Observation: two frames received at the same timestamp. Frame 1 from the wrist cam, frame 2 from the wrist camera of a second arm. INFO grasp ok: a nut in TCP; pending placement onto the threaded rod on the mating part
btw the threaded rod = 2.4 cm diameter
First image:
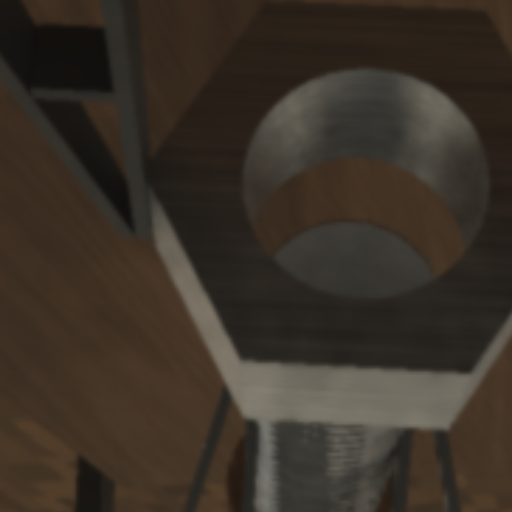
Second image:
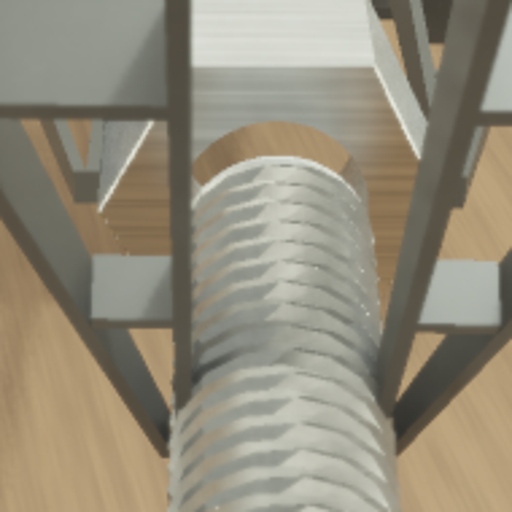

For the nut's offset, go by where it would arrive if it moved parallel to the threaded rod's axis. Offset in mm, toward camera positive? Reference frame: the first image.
-2.3 mm
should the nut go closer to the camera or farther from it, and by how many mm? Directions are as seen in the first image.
closer to the camera, 2.3 mm
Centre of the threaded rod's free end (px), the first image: (347, 308)
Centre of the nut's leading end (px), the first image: (354, 258)
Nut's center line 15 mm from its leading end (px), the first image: (362, 204)
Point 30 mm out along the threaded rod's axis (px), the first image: (368, 206)
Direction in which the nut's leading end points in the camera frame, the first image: [0.04, 0.21, 0.98]
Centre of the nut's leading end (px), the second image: (272, 212)
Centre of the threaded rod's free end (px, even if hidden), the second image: (274, 241)
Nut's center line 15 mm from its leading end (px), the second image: (268, 150)
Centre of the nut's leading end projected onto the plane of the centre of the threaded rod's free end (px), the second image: (273, 258)
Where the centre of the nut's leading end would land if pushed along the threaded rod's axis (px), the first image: (348, 290)
